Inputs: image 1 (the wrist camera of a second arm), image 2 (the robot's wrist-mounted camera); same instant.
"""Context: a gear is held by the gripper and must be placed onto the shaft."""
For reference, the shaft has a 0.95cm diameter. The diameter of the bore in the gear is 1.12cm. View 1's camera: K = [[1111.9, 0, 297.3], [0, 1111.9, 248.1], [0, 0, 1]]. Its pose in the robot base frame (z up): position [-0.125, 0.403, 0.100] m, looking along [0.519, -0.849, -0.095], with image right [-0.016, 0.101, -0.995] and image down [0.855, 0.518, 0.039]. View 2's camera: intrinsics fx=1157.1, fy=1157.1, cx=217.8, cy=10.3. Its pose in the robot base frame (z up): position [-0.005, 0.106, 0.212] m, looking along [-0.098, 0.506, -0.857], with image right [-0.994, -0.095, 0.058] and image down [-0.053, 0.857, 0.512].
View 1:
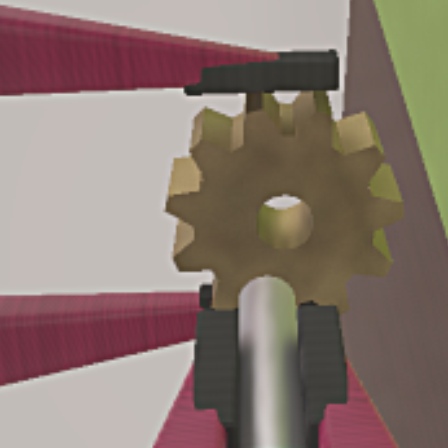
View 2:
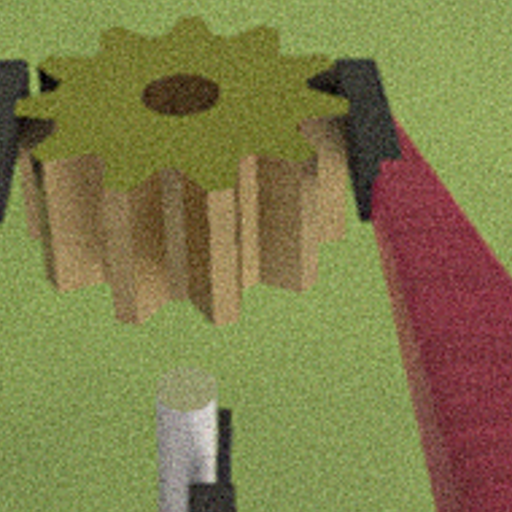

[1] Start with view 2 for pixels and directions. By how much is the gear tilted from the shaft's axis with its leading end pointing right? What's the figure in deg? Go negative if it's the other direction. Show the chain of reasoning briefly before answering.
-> Leading end at (187, 217)
20 mm back along its center line: (181, 101)
If it were straight, that would be at (187, 101)
The difference has a component of 6.6 px left
At about 7.22 px/mm, that's 6.6 / 7.22 = 0.9 mm
Its tail end leans asin(0.9 / 20) = 3° that way, so its leading end points right
Answer: 3
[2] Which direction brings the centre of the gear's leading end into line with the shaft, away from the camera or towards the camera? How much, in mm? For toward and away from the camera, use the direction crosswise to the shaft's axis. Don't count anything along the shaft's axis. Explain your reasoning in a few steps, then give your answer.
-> View 2: leading end at (187, 217), shaft at (186, 388)
View 1: leading end at (284, 223), shaft at (267, 301)
Let g be the gap along the axis, d the offset away from view 2's camera, and s the offset to the right in view 2
s ≈ 0.1 mm
In view 2 it looks 23.8 mm out along the axis: 0.7 g + 0.71 d = 23.8
In view 1 it looks 4.0 mm across the axis (right is positive): 1.0 d - 0.01 s = 4.0
Solving: g = 29.9 mm, d = 4.0 mm
Answer: 4.0 mm towards
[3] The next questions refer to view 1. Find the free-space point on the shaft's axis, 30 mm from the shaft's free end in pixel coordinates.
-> (264, 224)
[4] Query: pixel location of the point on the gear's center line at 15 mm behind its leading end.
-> (282, 194)
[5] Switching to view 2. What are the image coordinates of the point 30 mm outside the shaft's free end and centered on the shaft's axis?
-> (186, 234)
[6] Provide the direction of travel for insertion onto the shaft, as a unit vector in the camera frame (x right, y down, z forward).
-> [-0.01, 0.89, 0.46]
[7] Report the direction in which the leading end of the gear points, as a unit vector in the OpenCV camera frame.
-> [0.03, 0.89, 0.46]
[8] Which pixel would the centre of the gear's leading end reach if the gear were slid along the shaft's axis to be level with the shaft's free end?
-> (187, 369)
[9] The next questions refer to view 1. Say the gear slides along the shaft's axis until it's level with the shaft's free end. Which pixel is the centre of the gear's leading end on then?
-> (290, 299)
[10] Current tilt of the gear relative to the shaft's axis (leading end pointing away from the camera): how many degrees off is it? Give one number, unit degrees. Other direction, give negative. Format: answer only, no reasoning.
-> -3
